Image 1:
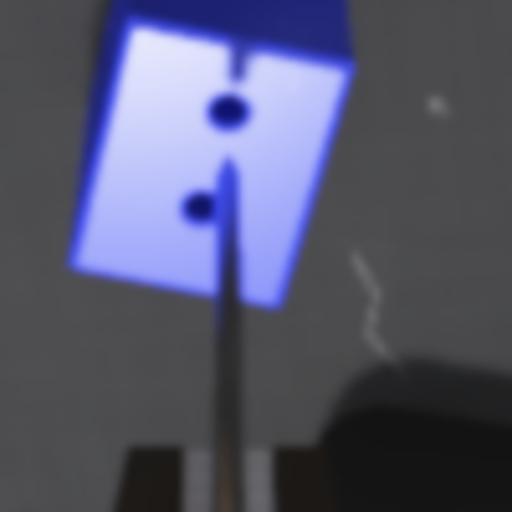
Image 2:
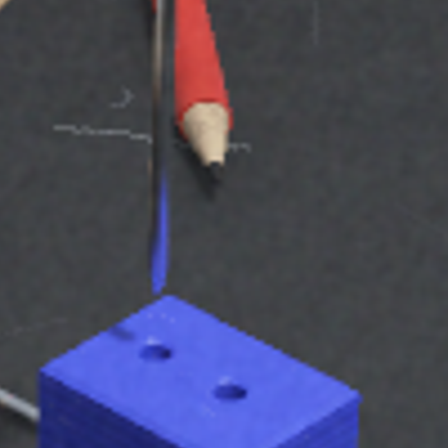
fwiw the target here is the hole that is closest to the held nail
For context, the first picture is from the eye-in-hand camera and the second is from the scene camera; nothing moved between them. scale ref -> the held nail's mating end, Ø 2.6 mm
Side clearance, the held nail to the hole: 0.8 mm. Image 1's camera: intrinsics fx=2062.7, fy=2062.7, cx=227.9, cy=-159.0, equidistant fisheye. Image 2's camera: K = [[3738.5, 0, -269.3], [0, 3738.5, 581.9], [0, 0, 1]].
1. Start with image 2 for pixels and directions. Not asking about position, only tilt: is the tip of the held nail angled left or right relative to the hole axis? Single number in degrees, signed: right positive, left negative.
-0.1
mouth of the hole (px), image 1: (228, 112)
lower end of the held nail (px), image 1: (228, 155)
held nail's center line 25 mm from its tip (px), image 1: (228, 300)
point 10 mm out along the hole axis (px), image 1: (228, 162)
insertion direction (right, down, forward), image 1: [0.00, -0.40, 0.92]
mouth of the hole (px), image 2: (155, 350)
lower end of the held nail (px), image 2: (157, 293)
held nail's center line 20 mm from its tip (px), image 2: (161, 157)
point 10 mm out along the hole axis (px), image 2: (157, 284)
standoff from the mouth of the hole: 9 mm
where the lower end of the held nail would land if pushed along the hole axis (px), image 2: (155, 350)
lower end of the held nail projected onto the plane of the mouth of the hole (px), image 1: (228, 112)
